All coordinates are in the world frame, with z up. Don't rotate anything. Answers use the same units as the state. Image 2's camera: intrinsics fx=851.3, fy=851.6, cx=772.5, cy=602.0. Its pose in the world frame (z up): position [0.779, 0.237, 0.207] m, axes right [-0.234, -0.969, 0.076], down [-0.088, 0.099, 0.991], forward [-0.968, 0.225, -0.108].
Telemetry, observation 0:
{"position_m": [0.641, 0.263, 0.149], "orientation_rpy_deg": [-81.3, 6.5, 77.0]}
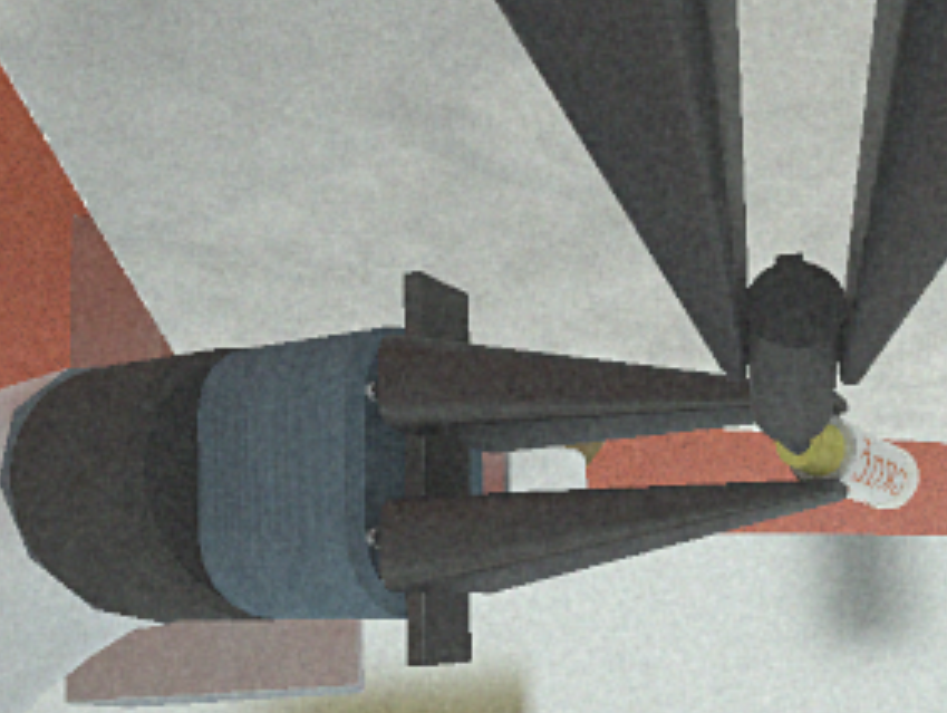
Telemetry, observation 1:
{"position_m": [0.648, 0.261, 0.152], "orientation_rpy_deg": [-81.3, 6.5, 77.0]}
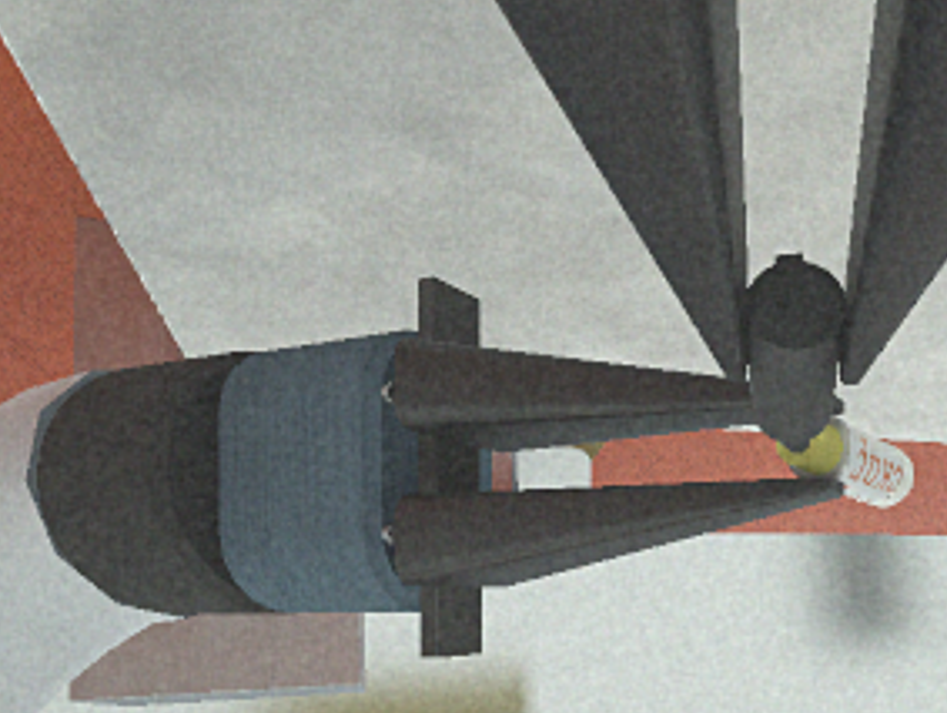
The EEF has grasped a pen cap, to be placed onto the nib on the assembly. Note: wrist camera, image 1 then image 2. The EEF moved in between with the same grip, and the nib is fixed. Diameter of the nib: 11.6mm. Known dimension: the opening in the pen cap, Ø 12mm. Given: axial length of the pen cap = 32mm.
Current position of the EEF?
[0.648, 0.261, 0.152]
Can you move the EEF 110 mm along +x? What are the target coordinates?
[0.758, 0.261, 0.152]
